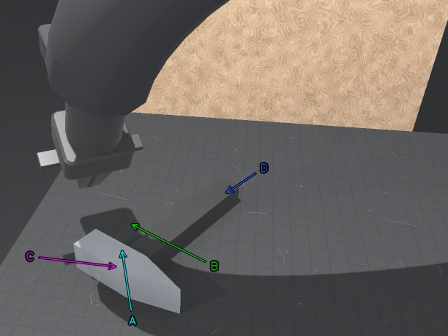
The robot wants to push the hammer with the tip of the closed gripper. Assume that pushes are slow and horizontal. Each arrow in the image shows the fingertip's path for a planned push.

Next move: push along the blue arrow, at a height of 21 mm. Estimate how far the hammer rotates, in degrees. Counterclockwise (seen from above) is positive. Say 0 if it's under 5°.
0
